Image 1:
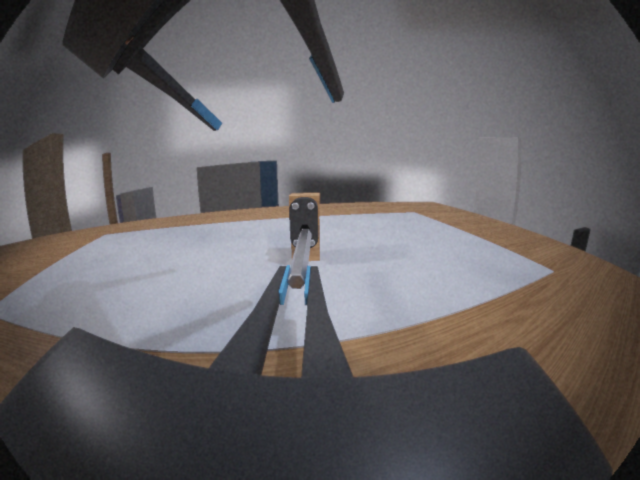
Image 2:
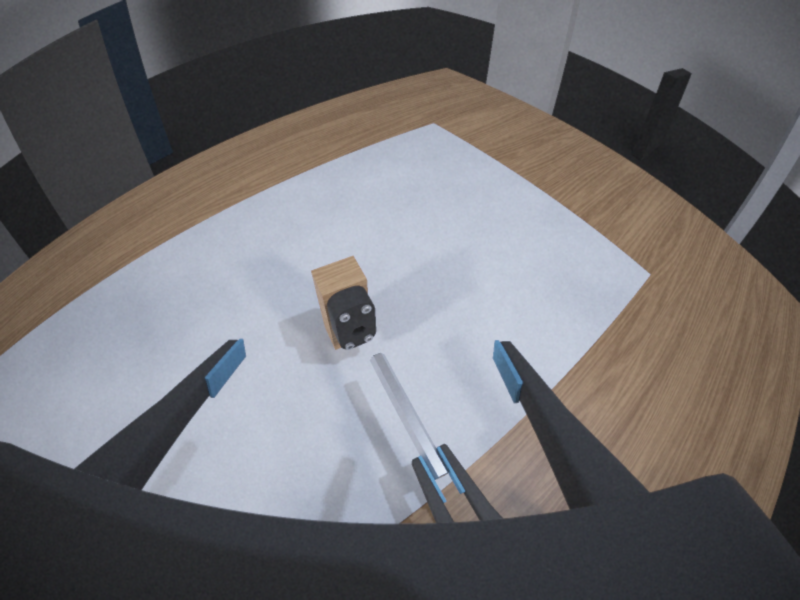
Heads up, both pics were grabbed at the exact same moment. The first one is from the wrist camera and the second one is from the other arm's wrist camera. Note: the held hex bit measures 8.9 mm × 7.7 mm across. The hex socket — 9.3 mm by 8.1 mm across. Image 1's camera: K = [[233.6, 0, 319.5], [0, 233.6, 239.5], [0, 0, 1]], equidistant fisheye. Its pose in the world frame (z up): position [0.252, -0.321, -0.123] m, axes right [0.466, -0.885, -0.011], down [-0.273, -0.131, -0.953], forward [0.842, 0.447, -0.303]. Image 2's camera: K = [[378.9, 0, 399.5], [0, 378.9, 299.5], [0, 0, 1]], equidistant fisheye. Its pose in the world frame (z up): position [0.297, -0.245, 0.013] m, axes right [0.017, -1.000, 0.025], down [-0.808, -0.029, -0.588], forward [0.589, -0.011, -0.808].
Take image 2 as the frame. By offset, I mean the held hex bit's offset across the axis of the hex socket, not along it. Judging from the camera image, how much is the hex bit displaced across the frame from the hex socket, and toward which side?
2.2 mm toward the right
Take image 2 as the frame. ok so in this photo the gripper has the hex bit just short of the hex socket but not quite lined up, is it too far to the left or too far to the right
too far to the right
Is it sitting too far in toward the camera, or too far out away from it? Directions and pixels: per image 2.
Too far in toward the camera
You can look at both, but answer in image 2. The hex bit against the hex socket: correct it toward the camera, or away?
away
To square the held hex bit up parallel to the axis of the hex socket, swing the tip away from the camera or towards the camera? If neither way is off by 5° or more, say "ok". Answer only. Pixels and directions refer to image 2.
ok
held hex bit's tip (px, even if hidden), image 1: (305, 234)
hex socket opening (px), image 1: (304, 229)
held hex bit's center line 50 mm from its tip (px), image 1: (300, 261)
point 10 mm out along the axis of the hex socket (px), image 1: (304, 232)
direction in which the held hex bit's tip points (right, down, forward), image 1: [0.00, -0.32, 0.95]
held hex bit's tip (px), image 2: (376, 356)
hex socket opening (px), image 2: (358, 331)
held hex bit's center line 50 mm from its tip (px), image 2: (420, 437)
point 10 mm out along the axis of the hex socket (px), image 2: (366, 344)
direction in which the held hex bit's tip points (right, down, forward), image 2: [-0.45, -0.74, 0.50]
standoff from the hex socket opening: 20.4 mm
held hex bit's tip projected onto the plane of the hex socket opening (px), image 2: (361, 328)
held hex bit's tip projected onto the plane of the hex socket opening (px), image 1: (307, 227)
